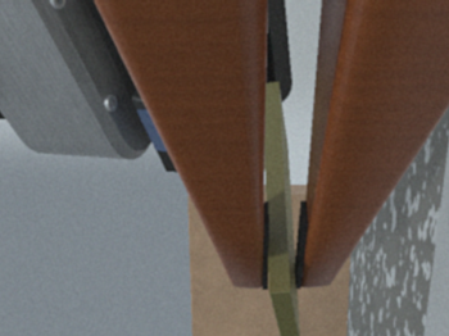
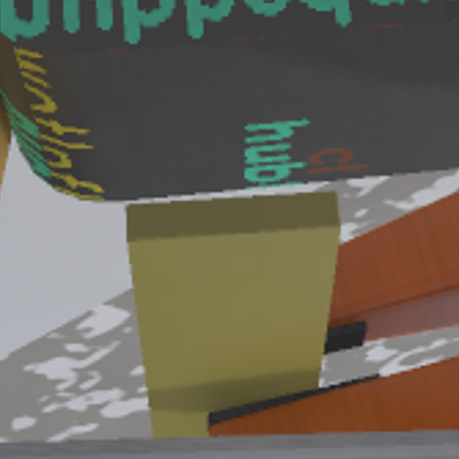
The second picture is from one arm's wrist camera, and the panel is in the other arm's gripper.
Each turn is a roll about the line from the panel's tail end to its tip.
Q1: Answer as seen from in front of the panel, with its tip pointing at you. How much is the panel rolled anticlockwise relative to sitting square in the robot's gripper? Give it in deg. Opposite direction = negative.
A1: -9
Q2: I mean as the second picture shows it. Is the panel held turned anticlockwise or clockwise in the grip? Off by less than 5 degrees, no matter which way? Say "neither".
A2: clockwise
